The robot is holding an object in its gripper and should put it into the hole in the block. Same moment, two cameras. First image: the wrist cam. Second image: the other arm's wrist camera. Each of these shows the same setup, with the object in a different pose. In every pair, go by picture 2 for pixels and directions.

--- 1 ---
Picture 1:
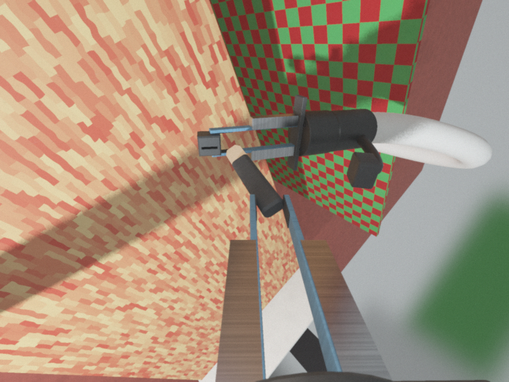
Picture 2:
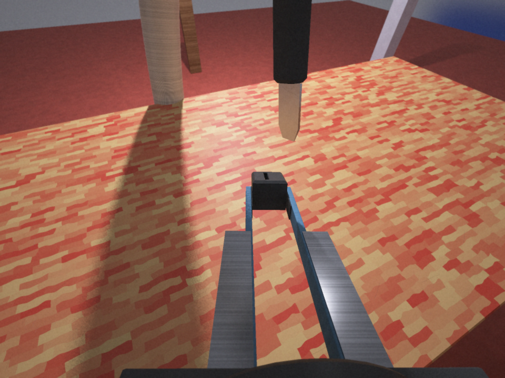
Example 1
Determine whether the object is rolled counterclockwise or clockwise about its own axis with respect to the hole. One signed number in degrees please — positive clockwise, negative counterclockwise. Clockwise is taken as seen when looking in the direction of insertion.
-31
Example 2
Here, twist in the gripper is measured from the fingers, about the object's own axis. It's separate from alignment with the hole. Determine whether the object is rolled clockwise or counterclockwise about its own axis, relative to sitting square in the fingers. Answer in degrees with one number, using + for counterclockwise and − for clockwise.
29
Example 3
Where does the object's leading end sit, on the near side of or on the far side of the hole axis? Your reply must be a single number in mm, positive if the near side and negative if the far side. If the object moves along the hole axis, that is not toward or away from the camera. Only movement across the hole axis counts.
21
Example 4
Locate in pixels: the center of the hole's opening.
(266, 175)
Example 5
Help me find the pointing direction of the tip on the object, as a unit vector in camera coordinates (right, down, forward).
[0.07, 0.85, 0.52]
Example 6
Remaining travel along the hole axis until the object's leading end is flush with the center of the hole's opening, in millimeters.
30 mm

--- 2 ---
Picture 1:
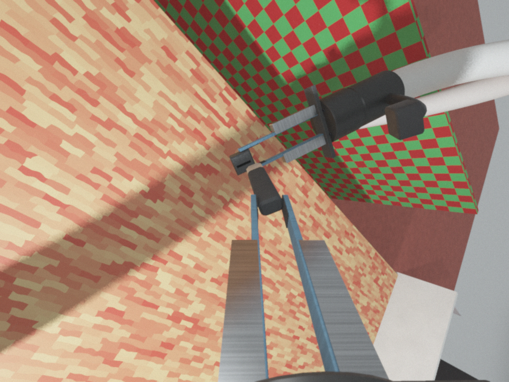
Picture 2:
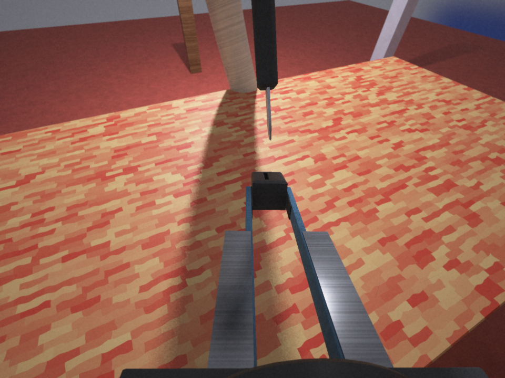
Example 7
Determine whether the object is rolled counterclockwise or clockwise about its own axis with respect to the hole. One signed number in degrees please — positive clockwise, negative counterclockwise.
1
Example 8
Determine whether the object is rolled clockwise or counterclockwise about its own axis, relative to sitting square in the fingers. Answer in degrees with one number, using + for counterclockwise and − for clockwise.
22
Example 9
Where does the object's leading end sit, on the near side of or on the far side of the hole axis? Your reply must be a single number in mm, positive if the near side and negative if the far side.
9
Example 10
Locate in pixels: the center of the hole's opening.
(266, 175)
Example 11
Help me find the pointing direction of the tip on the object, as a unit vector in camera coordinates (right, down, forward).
[0.08, 0.95, 0.31]
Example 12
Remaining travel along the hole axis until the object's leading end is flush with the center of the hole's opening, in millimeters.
28 mm

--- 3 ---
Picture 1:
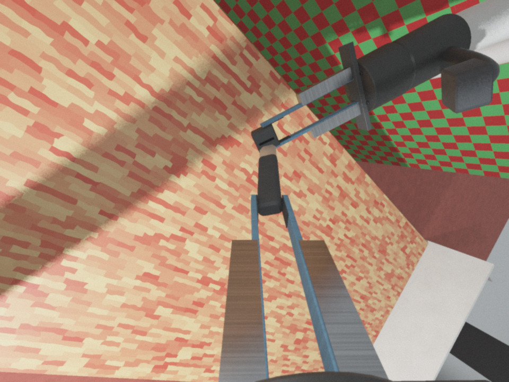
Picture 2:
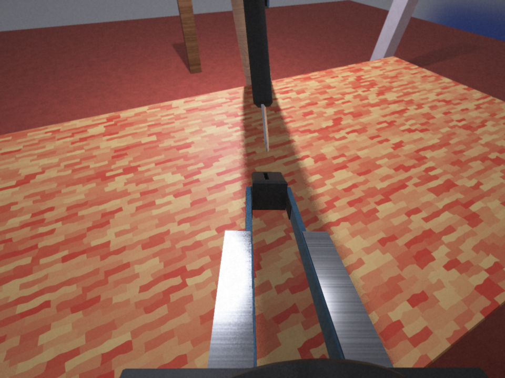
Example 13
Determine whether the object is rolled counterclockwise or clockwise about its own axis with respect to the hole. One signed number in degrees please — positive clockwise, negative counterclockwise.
10
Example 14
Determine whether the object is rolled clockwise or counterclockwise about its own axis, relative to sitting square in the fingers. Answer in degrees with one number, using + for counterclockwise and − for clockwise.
17
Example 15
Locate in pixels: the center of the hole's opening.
(266, 175)
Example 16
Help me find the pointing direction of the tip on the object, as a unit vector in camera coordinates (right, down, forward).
[0.11, 0.97, 0.22]
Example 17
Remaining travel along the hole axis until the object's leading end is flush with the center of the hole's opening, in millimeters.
19 mm

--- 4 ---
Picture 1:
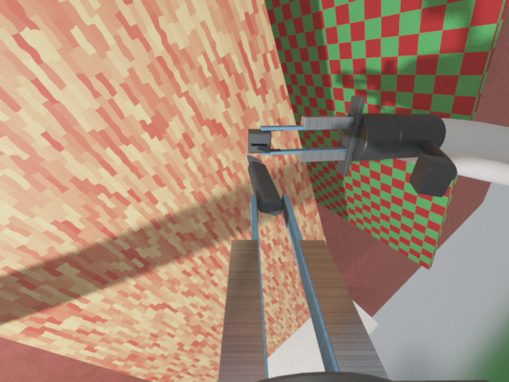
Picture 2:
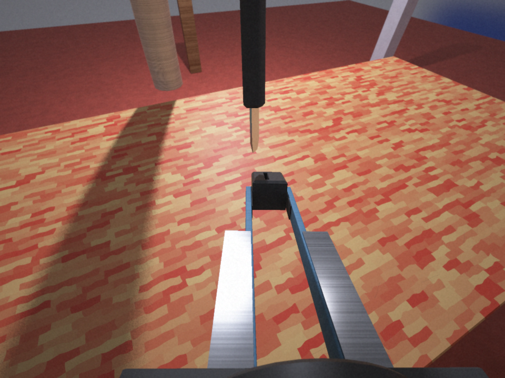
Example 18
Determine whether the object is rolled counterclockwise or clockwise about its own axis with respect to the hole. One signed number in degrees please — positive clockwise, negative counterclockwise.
19
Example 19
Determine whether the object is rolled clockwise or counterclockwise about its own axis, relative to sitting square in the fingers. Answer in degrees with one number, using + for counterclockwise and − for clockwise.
-19
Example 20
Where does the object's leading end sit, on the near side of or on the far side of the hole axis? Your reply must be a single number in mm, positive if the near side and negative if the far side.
-8
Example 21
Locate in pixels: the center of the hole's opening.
(266, 175)
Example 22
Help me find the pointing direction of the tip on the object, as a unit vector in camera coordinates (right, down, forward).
[0.02, 0.90, 0.44]
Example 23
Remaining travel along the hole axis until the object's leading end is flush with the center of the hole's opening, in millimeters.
17 mm
